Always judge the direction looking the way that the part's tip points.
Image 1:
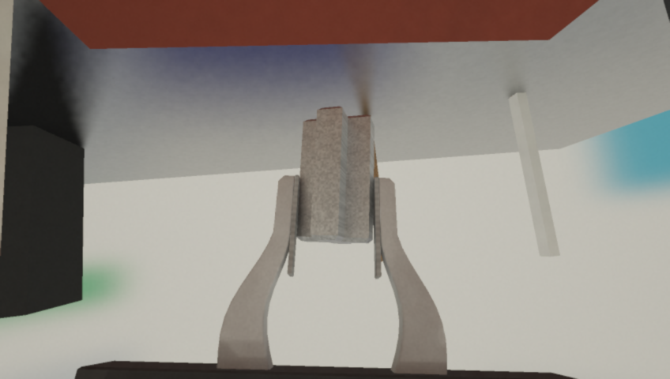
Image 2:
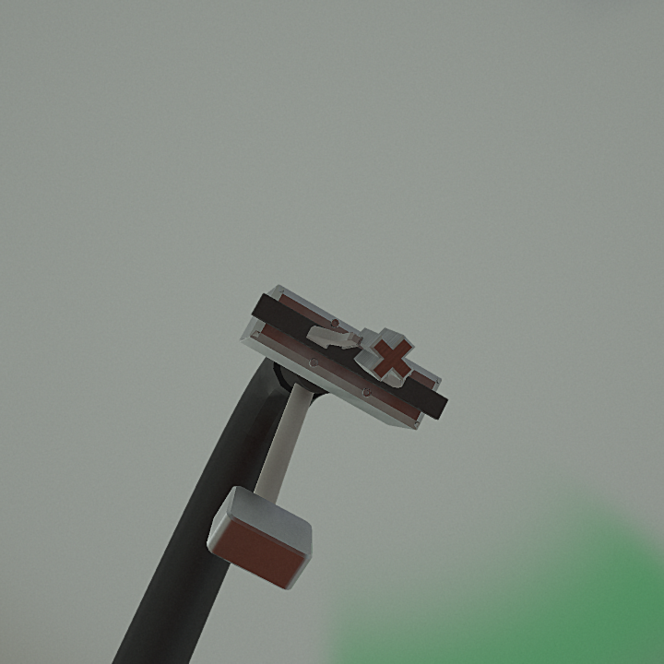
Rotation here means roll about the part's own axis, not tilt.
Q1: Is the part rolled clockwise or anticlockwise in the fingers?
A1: Anticlockwise
